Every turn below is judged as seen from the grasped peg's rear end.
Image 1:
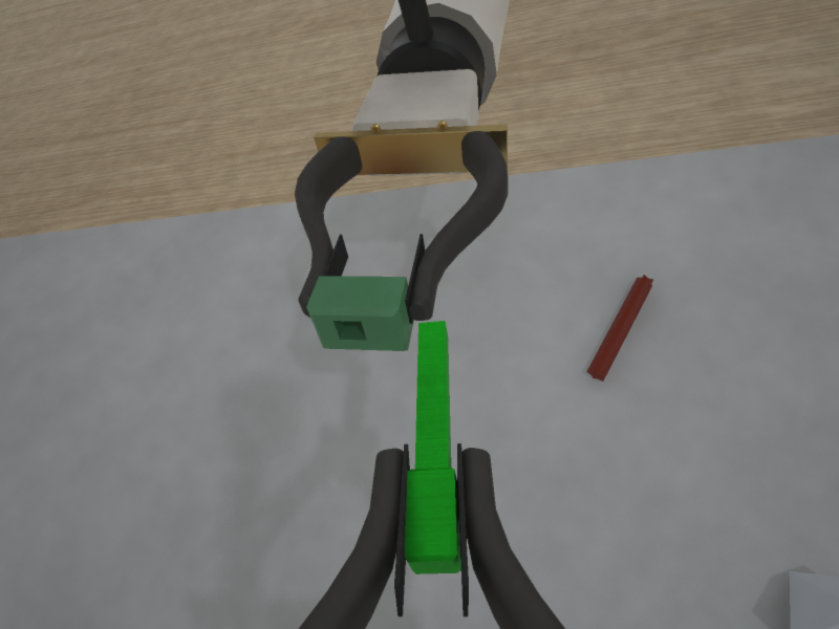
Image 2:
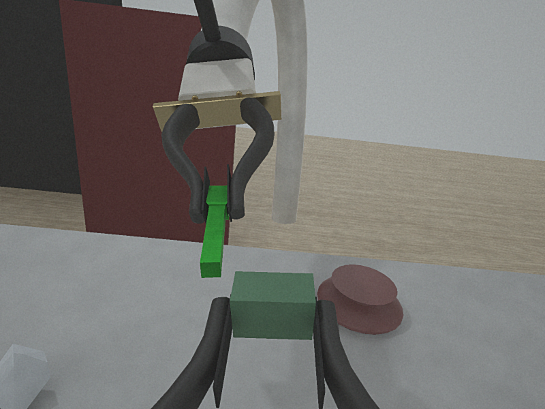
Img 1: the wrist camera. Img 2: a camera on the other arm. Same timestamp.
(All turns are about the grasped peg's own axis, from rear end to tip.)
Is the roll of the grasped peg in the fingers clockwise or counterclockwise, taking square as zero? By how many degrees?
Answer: 6 deg counterclockwise
